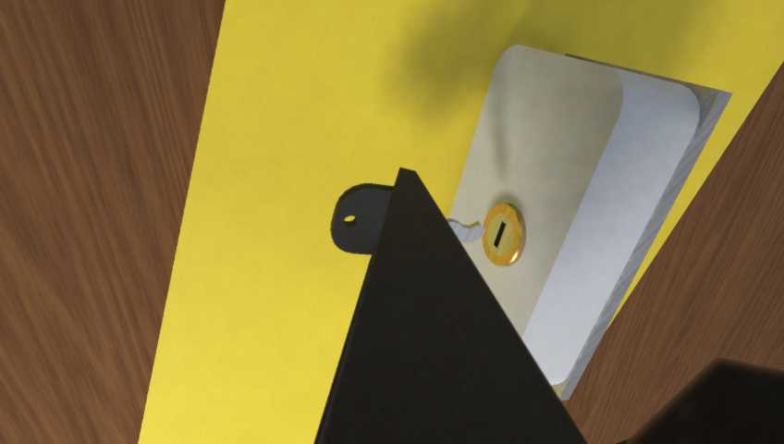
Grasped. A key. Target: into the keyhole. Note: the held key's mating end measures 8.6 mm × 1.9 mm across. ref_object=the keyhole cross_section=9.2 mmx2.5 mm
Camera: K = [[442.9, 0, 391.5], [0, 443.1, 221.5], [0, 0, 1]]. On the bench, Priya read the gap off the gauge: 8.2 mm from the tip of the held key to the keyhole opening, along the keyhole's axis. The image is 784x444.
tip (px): [482, 231]
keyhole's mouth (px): [499, 234]
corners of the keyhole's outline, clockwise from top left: [502, 220], [506, 224], [497, 248], [493, 244]
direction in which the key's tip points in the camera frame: [0.93, 0.09, 0.36]
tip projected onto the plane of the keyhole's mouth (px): [503, 232]
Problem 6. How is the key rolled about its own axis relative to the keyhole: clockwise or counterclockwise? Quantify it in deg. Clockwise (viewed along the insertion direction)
clockwise, 9 degrees
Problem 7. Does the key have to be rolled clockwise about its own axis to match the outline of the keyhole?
no
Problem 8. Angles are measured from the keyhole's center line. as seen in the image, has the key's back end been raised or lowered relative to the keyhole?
it's been raised.
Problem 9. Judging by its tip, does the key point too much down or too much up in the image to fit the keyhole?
down
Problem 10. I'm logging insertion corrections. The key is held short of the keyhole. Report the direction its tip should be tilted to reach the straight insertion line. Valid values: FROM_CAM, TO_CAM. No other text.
FROM_CAM
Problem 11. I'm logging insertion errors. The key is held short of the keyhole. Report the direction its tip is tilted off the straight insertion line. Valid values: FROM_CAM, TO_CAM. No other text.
TO_CAM
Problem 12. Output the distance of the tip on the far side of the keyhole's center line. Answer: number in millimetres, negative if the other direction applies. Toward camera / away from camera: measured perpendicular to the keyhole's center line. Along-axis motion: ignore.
-2.0
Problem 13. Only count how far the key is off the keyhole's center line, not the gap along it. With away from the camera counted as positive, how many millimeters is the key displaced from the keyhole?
-2.0 mm
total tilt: 3 degrees
